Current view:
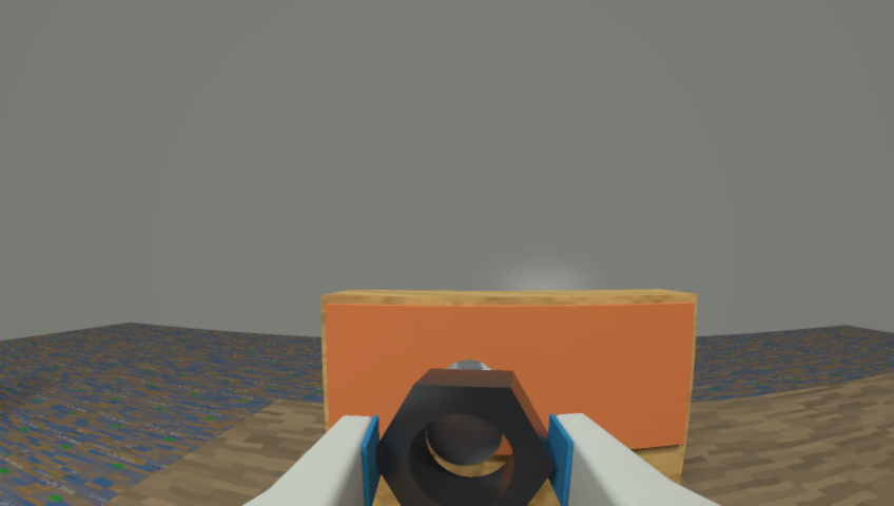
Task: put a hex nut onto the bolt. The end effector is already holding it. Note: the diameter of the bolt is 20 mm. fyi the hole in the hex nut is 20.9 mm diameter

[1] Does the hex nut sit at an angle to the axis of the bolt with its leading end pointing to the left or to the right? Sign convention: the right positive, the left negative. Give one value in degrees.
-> 5

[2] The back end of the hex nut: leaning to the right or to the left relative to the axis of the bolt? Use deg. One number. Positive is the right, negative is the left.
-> -5

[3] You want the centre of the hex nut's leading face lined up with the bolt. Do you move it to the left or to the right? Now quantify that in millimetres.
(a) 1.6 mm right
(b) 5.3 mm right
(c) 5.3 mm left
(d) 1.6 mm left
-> d

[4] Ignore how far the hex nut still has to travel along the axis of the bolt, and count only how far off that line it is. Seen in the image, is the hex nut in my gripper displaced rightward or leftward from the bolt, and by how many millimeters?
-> Rightward, 1.6 mm

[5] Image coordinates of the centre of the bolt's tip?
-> (464, 431)

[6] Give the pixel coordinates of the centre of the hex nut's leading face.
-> (470, 436)

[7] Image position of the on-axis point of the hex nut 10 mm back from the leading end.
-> (465, 451)

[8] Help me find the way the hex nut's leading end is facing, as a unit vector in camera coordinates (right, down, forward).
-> [0.17, 0.06, 0.98]

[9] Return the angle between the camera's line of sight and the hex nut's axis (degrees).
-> 20

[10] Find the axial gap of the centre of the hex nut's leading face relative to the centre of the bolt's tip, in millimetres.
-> 3.1

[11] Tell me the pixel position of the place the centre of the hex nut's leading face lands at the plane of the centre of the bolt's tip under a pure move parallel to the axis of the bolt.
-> (470, 431)
